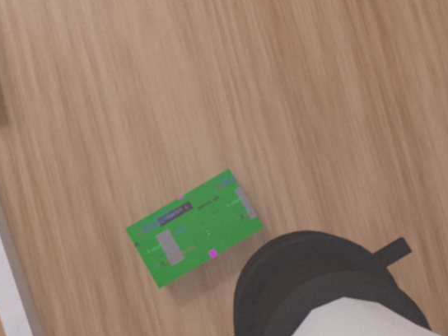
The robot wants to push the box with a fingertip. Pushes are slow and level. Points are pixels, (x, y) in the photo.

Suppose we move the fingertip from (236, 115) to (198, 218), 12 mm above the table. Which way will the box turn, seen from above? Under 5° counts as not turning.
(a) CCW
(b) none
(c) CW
c
